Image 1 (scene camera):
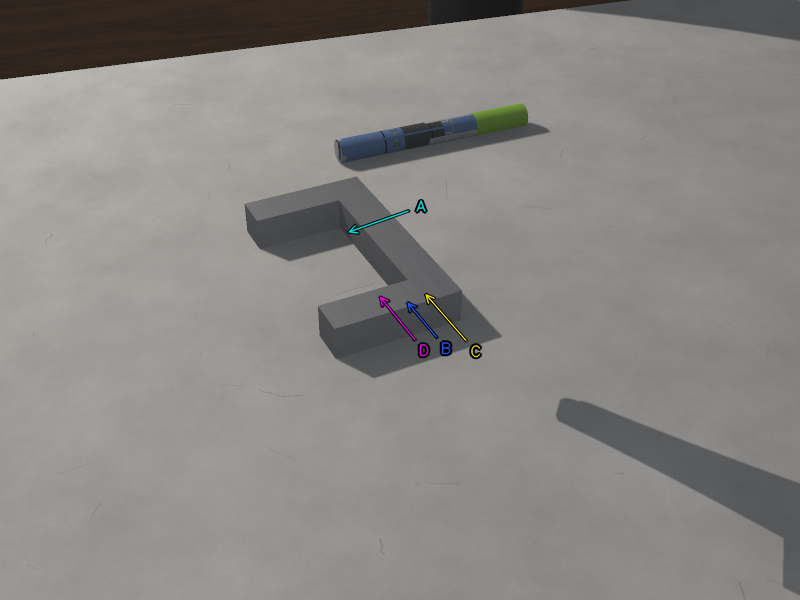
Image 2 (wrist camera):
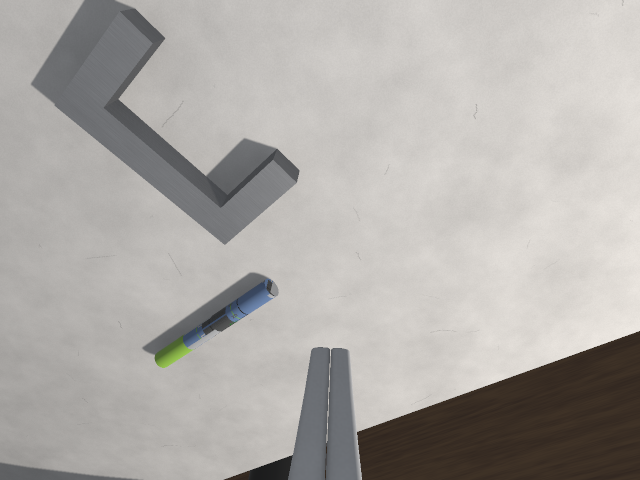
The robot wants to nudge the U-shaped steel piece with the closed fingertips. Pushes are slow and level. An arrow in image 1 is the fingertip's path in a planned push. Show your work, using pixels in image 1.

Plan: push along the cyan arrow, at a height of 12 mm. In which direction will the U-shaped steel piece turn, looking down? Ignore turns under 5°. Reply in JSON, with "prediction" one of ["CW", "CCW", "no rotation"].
Center of mass: (363, 254)
Path: (408, 210) to (349, 231)
Looking along the push, its line passes 21 mm right of the center of mass.
Pushing on the right turns it counterclockwise.
Answer: {"prediction": "CCW"}
